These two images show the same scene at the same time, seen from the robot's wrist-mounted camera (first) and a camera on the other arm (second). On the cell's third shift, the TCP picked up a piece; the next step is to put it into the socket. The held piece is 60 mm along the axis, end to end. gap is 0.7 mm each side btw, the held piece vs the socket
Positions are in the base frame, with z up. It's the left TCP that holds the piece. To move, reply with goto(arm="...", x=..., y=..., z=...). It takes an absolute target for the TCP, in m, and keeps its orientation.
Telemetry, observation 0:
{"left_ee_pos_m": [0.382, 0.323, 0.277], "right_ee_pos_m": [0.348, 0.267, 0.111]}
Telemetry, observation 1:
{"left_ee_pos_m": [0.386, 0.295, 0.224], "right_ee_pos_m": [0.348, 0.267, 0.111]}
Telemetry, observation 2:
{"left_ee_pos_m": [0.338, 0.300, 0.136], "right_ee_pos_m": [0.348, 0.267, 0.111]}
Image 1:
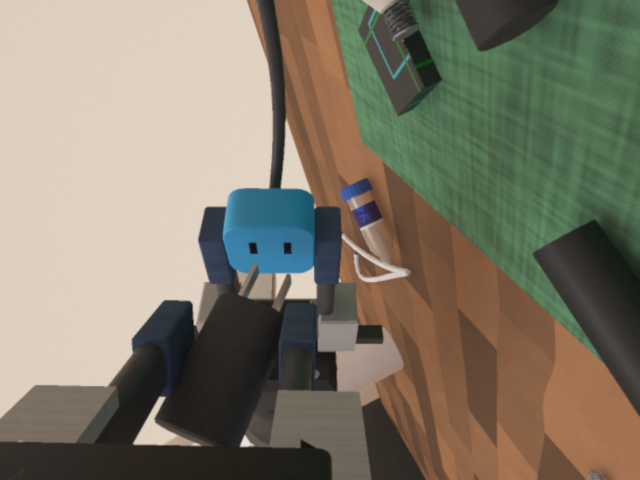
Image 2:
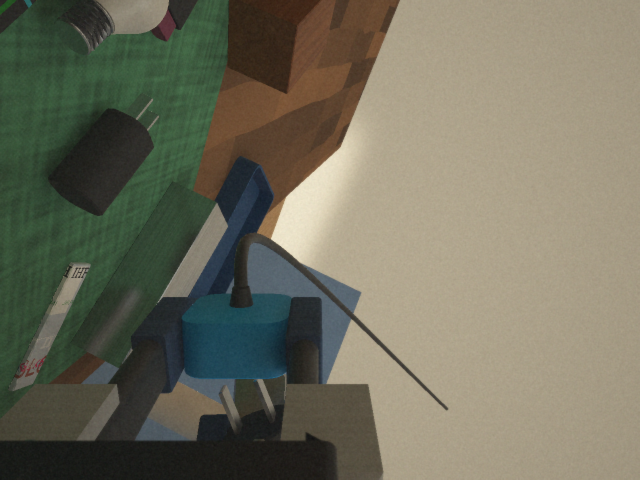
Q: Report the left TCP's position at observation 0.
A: [0.382, 0.323, 0.277]
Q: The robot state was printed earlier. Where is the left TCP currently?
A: [0.338, 0.300, 0.136]
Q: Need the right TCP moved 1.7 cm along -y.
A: goto(arm="right", x=0.348, y=0.250, z=0.111)
